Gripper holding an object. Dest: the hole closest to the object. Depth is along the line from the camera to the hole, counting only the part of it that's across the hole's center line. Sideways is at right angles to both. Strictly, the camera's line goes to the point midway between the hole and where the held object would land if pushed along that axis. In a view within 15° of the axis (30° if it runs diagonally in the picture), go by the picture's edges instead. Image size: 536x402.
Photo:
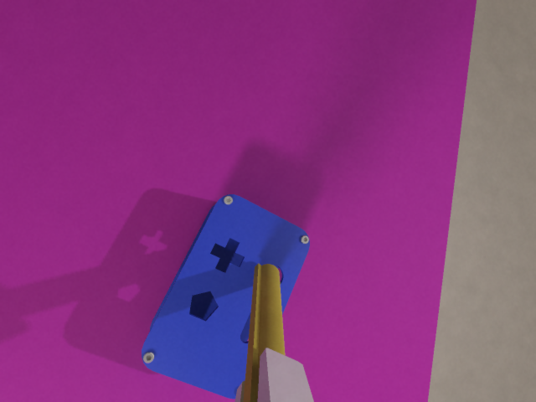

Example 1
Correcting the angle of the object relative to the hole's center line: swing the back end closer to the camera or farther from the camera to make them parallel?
farther

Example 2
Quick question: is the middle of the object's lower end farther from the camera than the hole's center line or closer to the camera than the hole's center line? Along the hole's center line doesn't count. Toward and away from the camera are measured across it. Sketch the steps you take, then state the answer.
Tip at [267, 273], hole at [272, 276]
Gap along the axis ≈ 5.0 mm
Pushed straight in, it lands at [265, 272]
Its miss has a component of 8.1 px closer to the camera
Scale that way ≈ 1.61 px/mm
Offset = 8.1 / 1.61 = 5.0 mm
So: closer

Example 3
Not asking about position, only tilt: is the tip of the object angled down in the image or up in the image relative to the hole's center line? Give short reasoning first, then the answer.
Tip at [267, 273]
50 mm back along its center line: [268, 340]
If it were straight, that would be at [302, 288]
The difference has a component of 63.1 px down in the image
At about 2.58 px/mm, that's 63.1 / 2.58 = 24.5 mm
Its back end leans asin(24.5 / 50) = 29° that way, so its tip points up in the image
So: up

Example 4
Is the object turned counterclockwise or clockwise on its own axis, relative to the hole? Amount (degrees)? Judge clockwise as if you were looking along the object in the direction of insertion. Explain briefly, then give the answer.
Across its tip, its midline runs from [258, 266] to [277, 280]
Matched to the hole, that would run from [257, 268] to [278, 278]
So it's rolled about 13° clockwise
So: clockwise, 13°

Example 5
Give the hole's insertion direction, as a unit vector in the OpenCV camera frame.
[-0.28, 0.12, 0.95]

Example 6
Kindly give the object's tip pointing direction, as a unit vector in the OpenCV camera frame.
[0.00, -0.30, 0.95]

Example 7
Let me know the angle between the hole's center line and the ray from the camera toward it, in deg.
19°
